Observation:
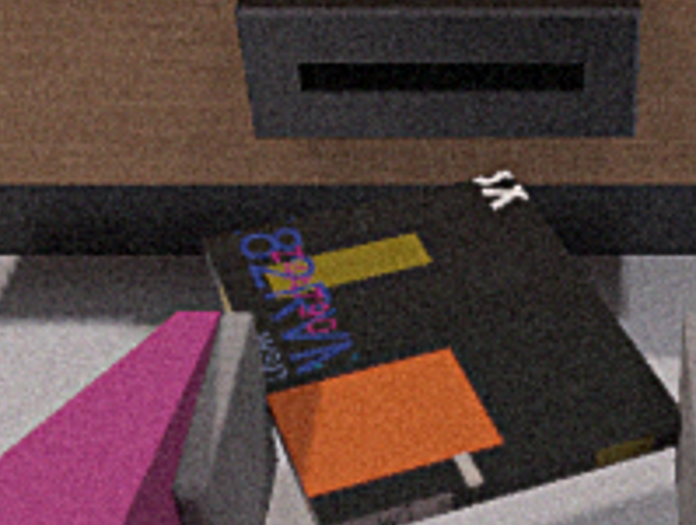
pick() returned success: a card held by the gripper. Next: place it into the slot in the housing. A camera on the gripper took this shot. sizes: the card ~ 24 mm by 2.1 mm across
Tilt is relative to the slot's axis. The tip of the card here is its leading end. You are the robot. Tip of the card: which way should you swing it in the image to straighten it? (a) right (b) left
a
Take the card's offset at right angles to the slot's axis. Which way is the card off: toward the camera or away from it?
Away from the camera, 1.3 mm.
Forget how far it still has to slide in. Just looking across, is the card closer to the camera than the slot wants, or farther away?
farther away
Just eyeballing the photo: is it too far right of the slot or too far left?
It's too far left.
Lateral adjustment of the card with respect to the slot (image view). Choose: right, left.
Right
